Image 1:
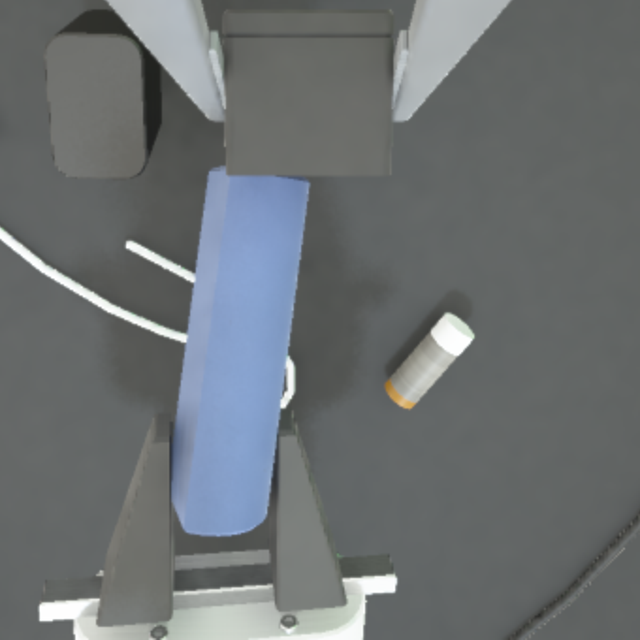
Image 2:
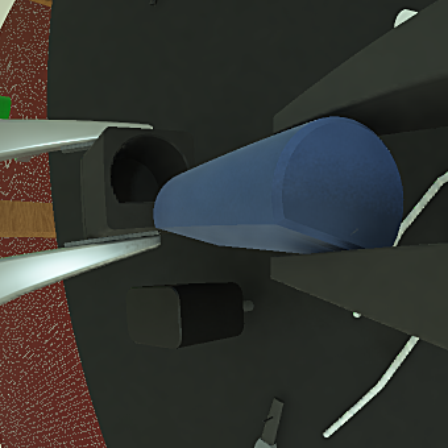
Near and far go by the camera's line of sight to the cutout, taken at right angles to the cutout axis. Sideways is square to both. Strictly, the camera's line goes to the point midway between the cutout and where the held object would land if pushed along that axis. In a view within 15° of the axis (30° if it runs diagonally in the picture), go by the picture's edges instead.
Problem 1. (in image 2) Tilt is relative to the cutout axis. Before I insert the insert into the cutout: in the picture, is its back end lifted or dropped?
Dropped
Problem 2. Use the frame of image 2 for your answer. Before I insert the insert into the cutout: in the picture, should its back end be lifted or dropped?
Lifted
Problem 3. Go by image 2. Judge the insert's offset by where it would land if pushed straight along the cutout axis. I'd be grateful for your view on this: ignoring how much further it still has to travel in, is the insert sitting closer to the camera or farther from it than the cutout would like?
farther
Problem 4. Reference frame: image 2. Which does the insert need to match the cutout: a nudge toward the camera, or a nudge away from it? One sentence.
It needs a nudge toward the camera.
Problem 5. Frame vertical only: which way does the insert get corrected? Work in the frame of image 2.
Toward the top
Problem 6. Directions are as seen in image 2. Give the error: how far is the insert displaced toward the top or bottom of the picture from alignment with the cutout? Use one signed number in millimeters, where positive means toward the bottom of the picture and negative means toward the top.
+18.6 mm
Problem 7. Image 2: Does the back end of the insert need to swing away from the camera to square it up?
Yes
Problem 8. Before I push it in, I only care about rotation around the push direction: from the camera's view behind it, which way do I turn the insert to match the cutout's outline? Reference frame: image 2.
Counterclockwise
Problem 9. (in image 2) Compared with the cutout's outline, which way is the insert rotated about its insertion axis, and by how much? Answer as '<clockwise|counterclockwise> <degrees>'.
clockwise 19
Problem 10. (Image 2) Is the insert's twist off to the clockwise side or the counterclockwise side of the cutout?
clockwise
